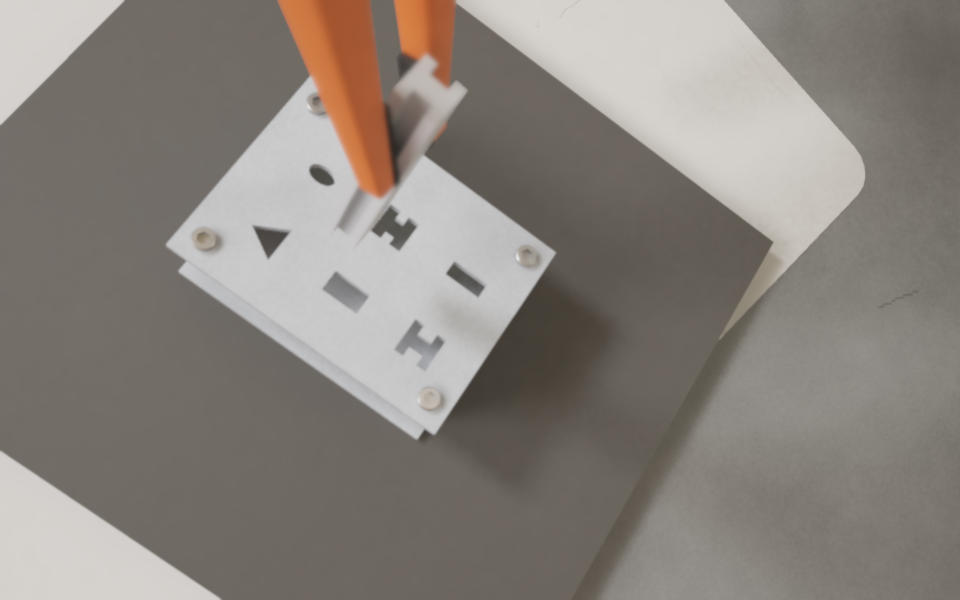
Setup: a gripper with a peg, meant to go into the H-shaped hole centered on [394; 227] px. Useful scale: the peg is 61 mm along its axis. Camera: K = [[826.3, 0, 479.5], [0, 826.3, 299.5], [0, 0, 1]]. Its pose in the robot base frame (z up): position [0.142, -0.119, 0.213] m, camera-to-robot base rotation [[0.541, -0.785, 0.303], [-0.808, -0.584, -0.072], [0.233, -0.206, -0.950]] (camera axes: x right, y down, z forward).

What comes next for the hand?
Tilt the peg's tail end 5° left and 2° to the near side, pivoting on its tip. Turn it 3° counterclockwise, as seen from its tail end. Move the peg 9 mm right and 11 mm to the far side. Then guide it straight in.
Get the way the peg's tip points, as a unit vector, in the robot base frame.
[-0.06, 0.07, -1.00]
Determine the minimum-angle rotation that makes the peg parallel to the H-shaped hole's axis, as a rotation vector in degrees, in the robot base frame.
[-4, -3, 0]
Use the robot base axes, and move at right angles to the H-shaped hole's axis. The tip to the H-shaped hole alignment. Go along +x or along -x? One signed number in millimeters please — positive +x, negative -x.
13
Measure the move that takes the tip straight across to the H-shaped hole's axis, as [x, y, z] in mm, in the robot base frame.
[12.8, -5.7, 0.0]
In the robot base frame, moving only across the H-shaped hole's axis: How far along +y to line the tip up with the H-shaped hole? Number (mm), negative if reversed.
-6
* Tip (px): [349, 226]
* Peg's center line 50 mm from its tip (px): [410, 123]
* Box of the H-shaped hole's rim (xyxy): [371, 206, 417, 249]
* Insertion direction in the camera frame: [-0.23, 0.21, 0.95]
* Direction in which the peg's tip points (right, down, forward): [-0.32, 0.21, 0.92]
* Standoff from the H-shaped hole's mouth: 23 mm
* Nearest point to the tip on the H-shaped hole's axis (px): [410, 195]
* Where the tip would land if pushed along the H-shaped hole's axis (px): [340, 256]
